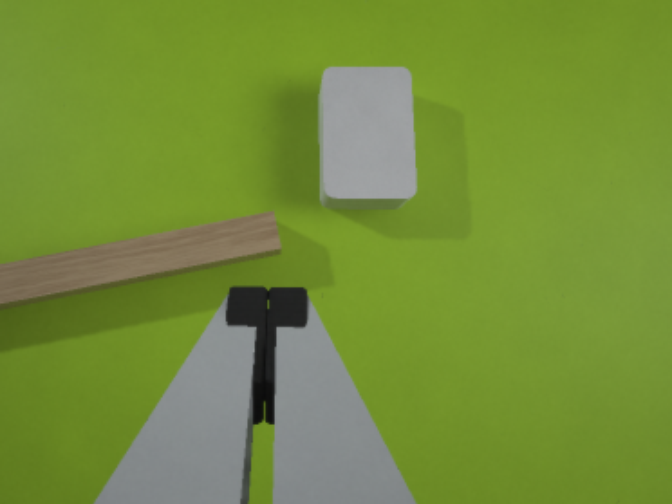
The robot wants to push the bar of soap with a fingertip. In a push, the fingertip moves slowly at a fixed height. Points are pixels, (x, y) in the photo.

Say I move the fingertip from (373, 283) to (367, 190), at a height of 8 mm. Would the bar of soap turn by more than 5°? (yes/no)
no
